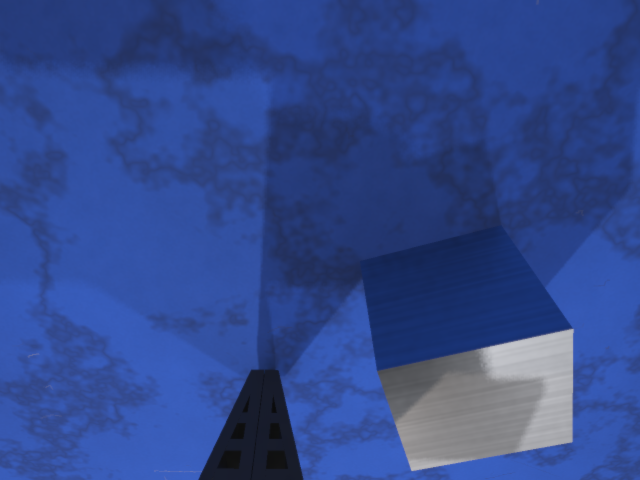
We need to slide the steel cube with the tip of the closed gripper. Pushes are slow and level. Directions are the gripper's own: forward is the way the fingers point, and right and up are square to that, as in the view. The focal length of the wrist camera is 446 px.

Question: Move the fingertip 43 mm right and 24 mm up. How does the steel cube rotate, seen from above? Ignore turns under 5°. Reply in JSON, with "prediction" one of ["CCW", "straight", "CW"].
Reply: {"prediction": "CCW"}

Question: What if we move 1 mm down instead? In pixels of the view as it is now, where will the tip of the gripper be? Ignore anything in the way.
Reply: (265, 387)

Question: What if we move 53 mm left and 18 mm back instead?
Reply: (35, 445)
